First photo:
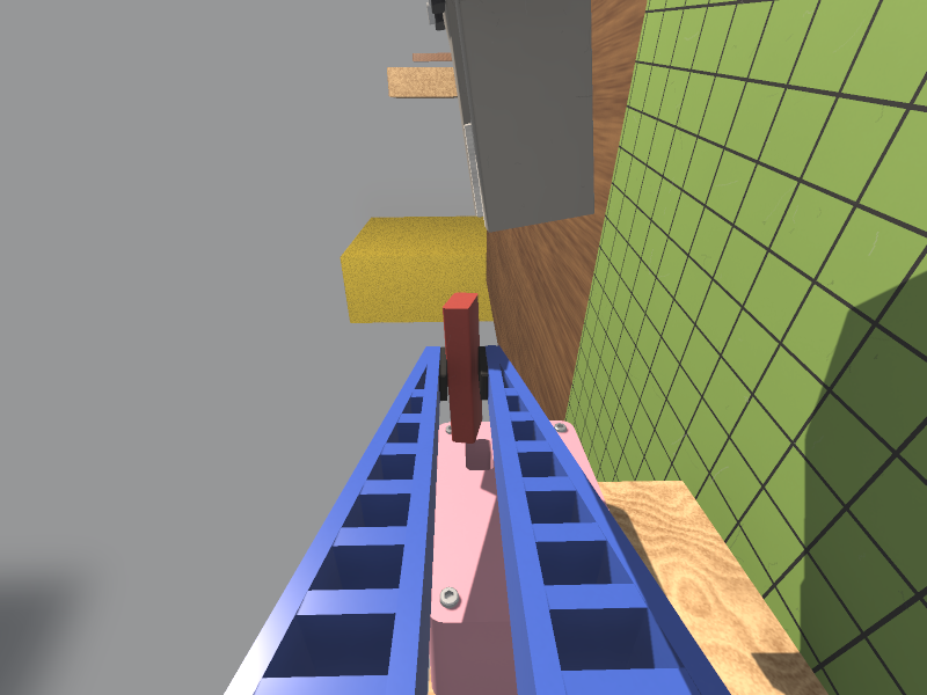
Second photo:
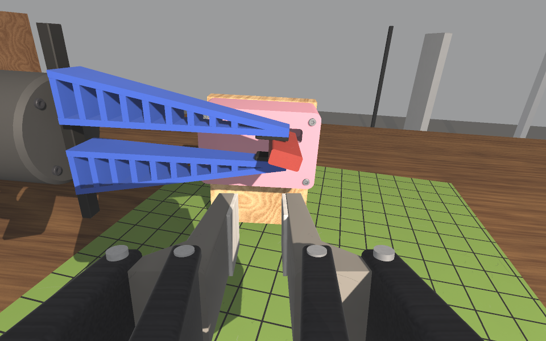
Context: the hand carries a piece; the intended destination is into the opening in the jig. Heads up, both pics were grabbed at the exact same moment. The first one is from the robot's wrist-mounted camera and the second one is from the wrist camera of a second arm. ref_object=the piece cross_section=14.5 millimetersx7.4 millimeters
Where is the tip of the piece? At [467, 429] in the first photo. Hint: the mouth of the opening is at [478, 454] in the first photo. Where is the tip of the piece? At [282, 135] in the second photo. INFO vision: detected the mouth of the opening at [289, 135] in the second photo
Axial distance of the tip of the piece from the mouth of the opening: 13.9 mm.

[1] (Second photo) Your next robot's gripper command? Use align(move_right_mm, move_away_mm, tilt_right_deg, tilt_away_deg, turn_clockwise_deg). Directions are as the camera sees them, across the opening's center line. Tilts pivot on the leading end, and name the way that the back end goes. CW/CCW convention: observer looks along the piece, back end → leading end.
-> align(4.1, 4.5, -1, 2, -14)

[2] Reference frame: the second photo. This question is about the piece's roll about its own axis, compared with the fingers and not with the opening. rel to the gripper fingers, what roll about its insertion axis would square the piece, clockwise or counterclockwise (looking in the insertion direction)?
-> counterclockwise

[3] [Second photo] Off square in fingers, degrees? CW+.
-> +14°
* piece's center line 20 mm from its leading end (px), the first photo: [464, 374]
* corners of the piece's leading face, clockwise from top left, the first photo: [461, 416], [483, 417], [474, 444], [451, 441]
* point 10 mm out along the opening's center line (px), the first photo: [479, 430]
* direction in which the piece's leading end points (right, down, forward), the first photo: [0.05, 0.91, 0.41]
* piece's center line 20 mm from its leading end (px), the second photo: [283, 145]
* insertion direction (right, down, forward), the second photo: [0.02, -0.40, 0.92]
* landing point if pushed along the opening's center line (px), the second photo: [282, 129]
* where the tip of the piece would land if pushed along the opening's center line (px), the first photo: [467, 463]

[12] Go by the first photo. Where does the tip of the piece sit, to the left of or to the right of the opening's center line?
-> left

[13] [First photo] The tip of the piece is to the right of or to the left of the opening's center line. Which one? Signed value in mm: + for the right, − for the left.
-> -4
